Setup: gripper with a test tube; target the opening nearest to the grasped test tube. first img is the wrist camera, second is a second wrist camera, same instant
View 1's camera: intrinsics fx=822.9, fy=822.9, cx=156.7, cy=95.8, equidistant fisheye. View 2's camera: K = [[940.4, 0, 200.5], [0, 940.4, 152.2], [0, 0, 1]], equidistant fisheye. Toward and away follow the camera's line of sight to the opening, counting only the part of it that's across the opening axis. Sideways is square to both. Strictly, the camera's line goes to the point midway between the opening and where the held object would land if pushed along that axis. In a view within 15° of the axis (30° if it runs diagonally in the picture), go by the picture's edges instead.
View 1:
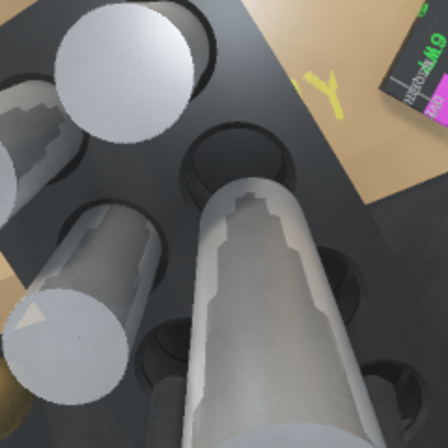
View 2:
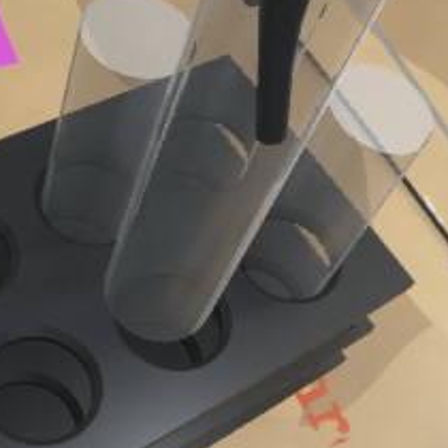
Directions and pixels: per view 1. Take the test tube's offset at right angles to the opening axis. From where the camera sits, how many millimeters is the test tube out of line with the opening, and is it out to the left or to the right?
3.6 mm, to the right
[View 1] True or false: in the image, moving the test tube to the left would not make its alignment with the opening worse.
True
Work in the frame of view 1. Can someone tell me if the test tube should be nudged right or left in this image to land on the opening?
It should be nudged left.
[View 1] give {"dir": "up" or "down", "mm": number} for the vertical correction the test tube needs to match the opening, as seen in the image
{"dir": "up", "mm": 7.5}
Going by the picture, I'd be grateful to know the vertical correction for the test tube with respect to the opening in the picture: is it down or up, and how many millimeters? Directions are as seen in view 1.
Up, 7.5 mm
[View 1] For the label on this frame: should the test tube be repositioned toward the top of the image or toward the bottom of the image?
Top
